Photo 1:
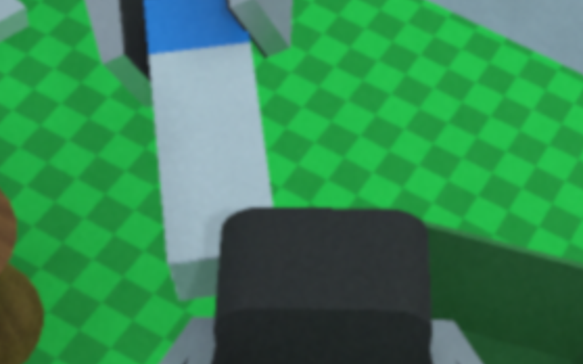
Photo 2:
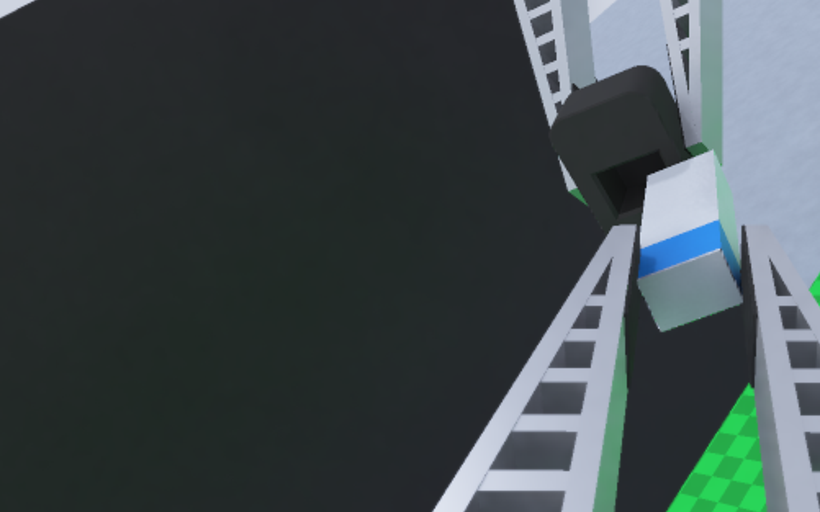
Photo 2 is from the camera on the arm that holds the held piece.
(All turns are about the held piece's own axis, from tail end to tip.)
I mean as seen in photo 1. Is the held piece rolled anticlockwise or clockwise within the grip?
clockwise

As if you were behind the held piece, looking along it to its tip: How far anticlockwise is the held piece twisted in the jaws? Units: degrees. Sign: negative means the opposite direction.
+23

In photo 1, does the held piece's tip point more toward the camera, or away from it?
toward
